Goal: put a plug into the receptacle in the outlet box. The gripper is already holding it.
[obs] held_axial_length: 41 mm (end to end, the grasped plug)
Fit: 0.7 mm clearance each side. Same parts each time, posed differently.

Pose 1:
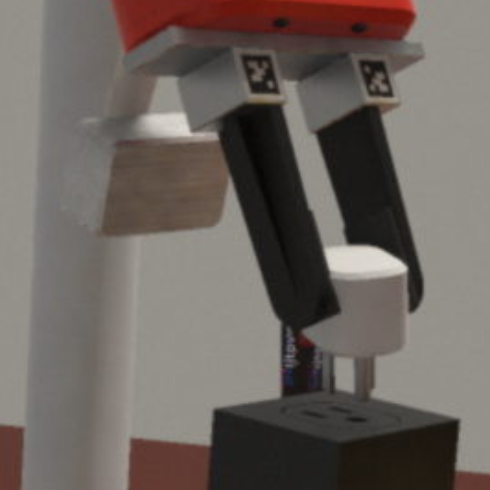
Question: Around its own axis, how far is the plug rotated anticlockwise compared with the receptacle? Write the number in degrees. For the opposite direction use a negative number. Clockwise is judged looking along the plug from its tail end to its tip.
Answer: -30

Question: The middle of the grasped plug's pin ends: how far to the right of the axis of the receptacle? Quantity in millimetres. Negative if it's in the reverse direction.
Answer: +3.7

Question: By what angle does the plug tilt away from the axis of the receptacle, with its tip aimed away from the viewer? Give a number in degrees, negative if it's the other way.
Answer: +7

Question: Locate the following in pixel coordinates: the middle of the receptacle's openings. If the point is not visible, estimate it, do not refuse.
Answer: (340, 415)

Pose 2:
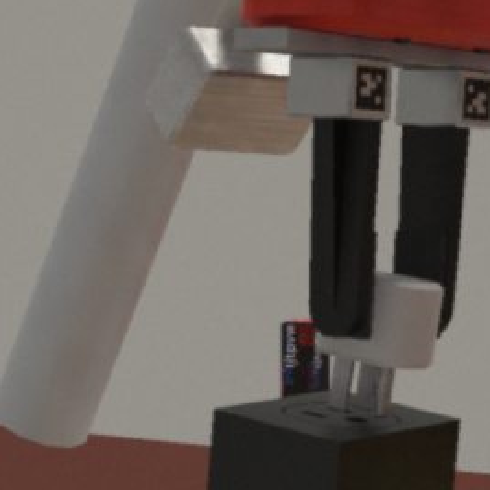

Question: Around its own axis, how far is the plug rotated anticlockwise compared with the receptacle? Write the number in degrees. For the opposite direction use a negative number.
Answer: 0

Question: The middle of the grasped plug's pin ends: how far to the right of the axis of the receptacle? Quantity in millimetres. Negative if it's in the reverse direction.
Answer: +6.8

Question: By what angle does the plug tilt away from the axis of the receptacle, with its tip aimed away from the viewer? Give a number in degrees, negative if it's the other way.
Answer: -4

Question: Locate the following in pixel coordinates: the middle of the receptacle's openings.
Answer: (340, 415)

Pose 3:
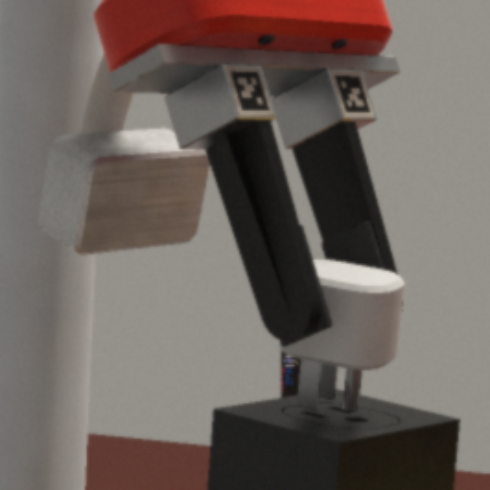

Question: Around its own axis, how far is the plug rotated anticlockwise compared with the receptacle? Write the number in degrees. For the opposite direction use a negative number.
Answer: +17

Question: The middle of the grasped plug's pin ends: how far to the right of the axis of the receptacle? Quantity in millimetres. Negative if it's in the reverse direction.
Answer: -2.9

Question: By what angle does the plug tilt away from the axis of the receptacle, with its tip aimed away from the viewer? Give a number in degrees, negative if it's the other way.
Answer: +5

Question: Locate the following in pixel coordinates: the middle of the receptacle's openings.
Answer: (340, 415)

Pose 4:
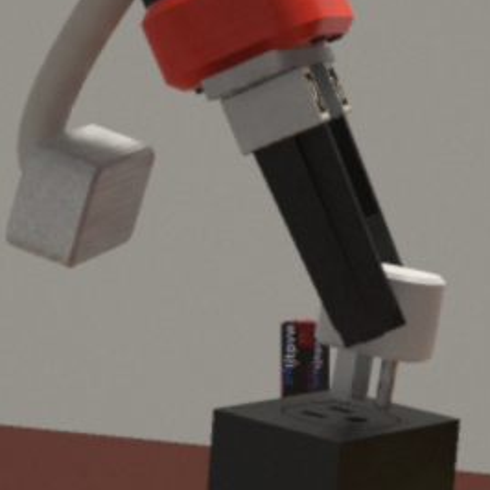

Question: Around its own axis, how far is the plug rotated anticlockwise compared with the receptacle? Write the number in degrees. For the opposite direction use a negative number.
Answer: +15

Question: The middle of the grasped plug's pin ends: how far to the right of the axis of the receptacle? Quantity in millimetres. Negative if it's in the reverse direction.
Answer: +6.3

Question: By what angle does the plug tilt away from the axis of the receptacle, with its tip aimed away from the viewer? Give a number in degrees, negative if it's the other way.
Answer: -3

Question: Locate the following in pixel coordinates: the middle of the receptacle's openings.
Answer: (340, 415)

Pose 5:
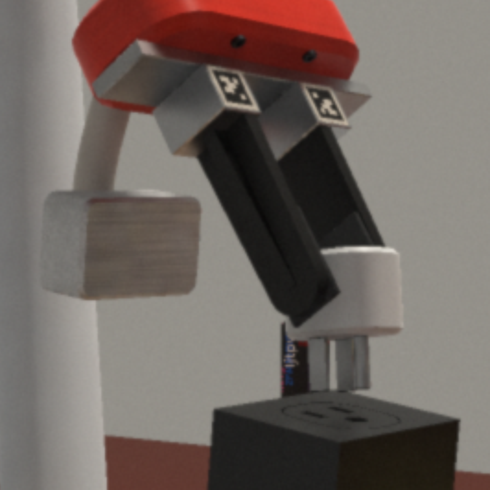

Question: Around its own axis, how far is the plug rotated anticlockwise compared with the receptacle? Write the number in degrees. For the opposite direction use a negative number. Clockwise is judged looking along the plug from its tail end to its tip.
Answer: 0

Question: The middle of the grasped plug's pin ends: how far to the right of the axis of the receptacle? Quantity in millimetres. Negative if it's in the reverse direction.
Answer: +1.2

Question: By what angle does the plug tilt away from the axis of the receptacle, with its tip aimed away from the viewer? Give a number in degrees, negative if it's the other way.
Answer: -13

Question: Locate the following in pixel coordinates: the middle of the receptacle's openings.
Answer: (340, 415)

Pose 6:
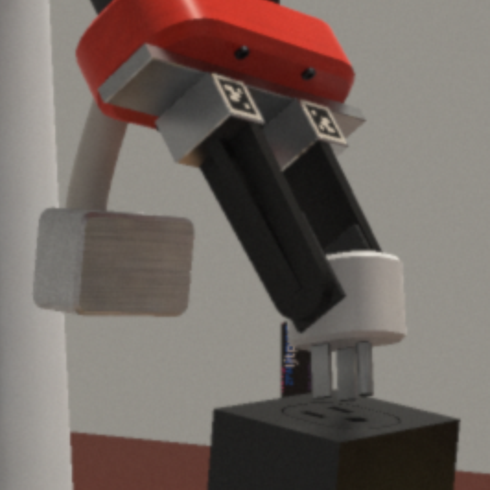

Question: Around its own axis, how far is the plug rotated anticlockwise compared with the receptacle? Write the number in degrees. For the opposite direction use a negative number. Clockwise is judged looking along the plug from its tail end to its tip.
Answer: +3

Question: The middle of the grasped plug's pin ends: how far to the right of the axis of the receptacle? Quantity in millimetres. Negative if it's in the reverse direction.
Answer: +2.2

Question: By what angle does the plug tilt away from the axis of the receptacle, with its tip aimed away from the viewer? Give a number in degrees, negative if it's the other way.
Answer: -18

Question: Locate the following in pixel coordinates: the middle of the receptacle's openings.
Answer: (340, 415)

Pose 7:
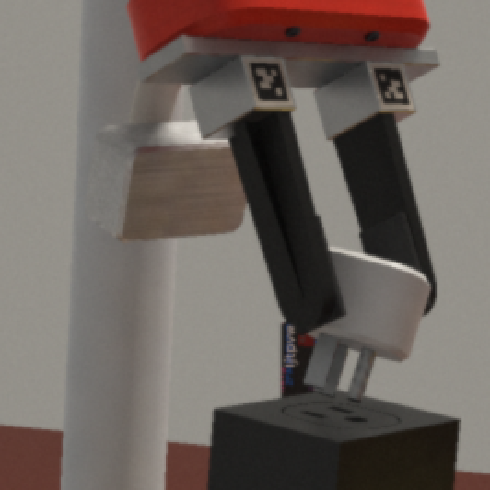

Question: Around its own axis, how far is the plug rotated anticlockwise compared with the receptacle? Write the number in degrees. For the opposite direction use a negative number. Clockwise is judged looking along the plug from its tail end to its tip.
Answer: +21

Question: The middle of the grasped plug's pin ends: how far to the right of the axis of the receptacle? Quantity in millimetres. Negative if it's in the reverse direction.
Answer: -2.3

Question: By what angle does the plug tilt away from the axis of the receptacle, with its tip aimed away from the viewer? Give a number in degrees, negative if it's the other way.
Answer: -17

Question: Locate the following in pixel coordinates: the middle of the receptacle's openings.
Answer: (340, 415)
